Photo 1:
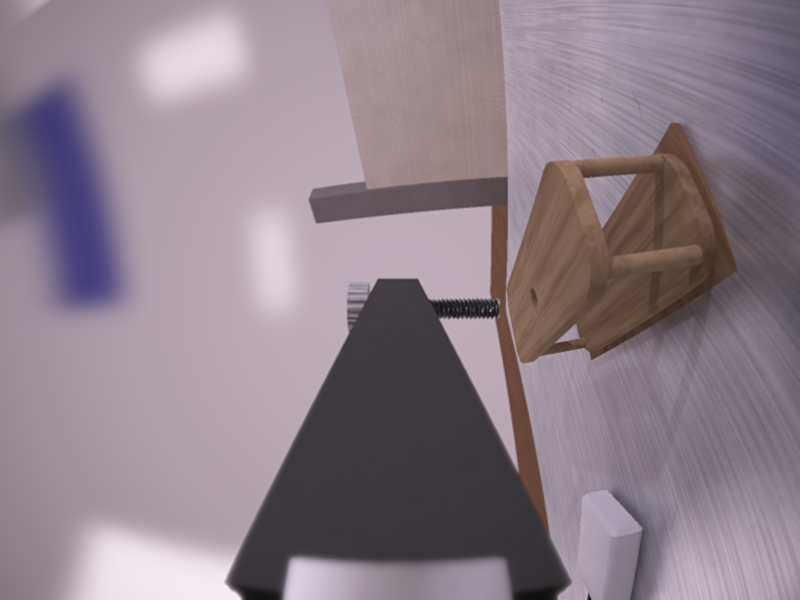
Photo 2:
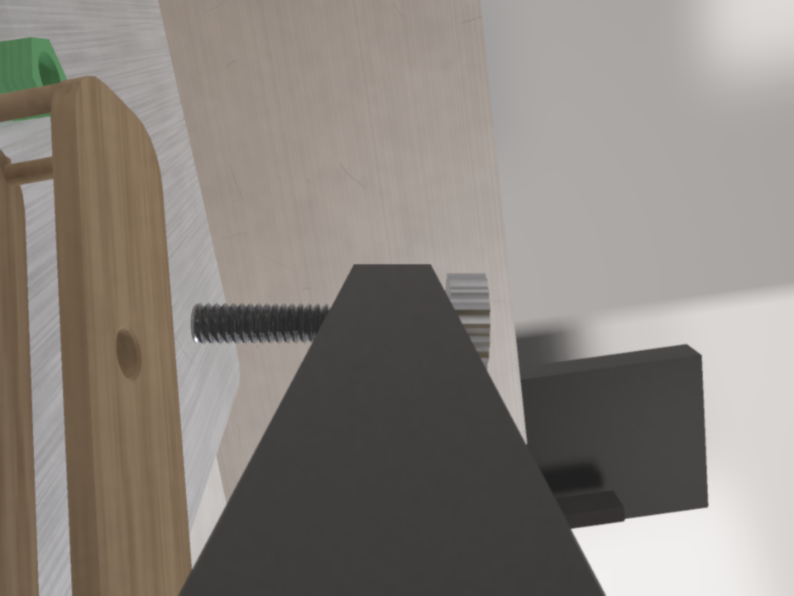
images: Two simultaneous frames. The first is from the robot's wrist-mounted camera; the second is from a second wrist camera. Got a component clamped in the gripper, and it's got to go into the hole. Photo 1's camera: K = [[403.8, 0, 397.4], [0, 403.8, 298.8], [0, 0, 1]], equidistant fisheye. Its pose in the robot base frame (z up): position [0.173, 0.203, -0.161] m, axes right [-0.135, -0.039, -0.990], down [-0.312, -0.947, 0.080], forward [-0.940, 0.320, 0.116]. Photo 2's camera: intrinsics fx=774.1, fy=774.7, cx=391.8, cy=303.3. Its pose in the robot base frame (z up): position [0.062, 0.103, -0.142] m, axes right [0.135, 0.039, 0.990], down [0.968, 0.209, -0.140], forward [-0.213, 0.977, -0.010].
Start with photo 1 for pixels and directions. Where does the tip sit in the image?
(498, 308)

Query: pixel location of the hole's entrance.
(534, 302)

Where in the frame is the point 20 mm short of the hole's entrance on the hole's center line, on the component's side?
(481, 310)

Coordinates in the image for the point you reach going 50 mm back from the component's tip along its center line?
(362, 309)

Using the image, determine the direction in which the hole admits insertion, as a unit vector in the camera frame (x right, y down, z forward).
[0.98, -0.15, -0.09]

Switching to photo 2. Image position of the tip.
(195, 323)

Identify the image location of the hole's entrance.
(129, 353)

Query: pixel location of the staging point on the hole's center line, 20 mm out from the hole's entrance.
(231, 336)

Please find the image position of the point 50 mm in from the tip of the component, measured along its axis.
(459, 323)

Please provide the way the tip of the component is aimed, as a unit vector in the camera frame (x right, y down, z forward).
[-1.00, 0.00, 0.00]

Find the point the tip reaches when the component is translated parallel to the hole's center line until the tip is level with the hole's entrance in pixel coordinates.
(129, 333)

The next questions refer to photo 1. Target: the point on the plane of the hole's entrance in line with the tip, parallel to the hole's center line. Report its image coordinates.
(531, 303)

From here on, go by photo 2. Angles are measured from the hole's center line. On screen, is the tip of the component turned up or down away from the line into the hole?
up

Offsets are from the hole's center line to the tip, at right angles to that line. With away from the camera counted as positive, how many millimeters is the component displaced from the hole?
1.6 mm

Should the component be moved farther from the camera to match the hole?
No

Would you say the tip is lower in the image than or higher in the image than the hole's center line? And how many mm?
higher, 3.5 mm

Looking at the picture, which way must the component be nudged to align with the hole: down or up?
Down

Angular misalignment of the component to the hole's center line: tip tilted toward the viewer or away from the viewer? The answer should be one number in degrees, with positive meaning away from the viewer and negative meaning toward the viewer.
-5
